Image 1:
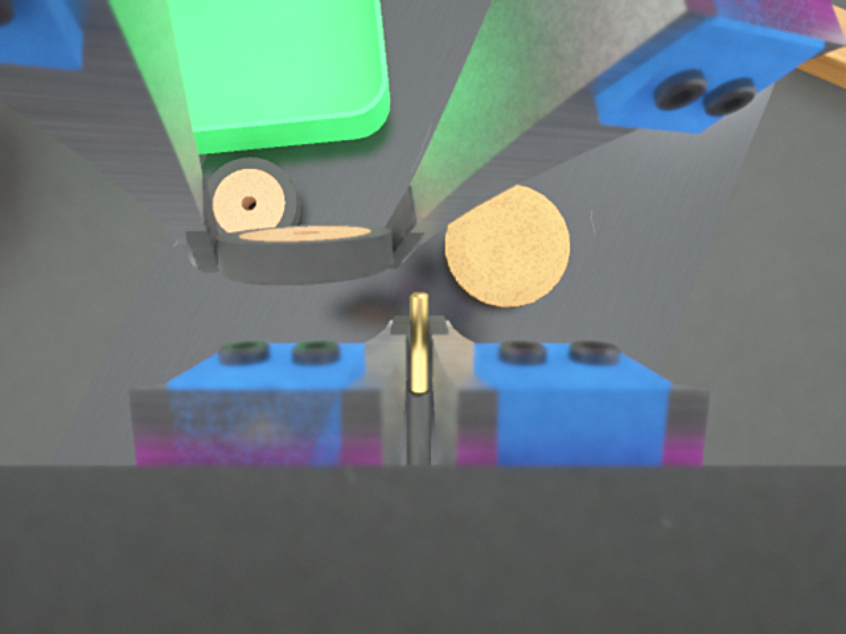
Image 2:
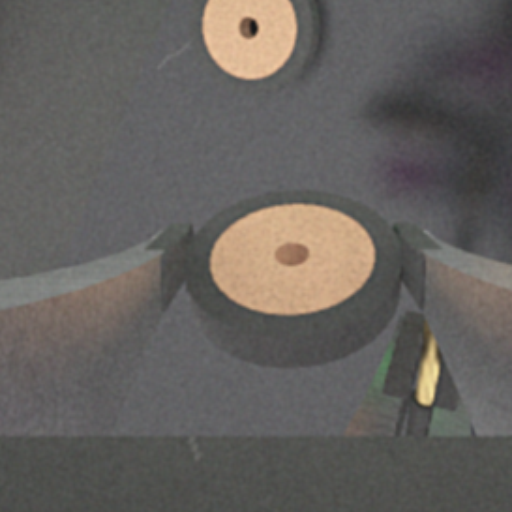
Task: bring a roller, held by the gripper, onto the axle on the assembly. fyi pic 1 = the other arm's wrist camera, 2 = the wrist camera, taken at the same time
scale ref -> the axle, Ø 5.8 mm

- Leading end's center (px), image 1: (309, 267)
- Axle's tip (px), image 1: (419, 293)
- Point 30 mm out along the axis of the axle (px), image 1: (419, 199)
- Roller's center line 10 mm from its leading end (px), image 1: (307, 233)
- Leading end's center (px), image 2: (294, 286)
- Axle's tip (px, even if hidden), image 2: (439, 308)
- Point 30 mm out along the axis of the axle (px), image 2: (453, 208)
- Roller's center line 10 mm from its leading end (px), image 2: (292, 254)
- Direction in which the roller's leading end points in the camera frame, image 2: [0.06, 0.79, 0.62]
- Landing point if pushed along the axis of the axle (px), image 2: (295, 318)
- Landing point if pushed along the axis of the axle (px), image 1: (311, 302)

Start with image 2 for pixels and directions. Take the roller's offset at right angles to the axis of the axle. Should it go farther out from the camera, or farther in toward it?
Farther out from the camera, 7.2 mm.

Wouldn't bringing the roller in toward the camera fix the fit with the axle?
No

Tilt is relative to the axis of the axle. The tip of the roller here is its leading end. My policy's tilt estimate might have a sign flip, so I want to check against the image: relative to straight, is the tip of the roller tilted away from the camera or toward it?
The tip is tilted away from the camera.

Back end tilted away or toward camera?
toward

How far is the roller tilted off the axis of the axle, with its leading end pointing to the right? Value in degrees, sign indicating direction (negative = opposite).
1.6

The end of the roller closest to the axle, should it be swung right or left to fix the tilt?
It should be swung left.

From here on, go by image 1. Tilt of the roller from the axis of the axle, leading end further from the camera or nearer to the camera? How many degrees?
Further, 2.0°

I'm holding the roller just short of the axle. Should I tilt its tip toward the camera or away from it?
Toward the camera.
